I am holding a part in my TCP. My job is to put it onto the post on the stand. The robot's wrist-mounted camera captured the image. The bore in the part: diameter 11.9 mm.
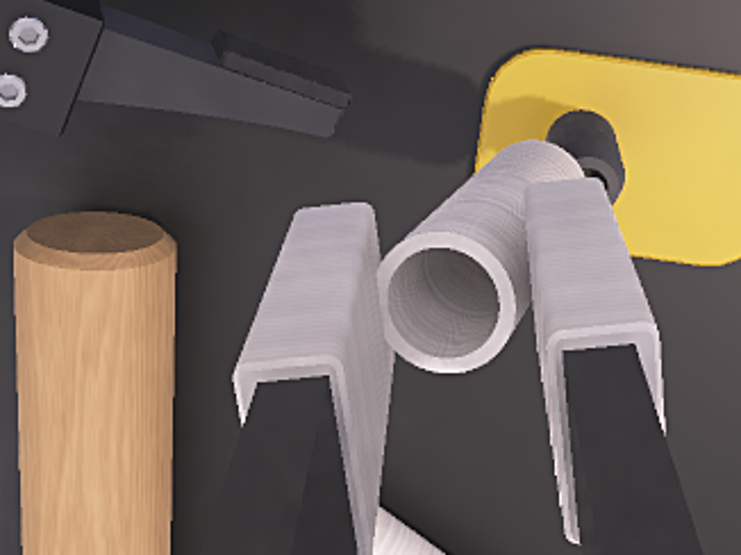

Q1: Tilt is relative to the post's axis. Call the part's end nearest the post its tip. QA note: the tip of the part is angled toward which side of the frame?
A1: Right
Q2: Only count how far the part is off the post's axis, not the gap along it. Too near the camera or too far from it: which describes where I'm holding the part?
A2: Too near the camera.
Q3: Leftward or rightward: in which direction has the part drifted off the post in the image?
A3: Leftward
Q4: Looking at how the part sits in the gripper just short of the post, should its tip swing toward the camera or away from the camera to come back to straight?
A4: Its tip should swing 4° toward the camera.
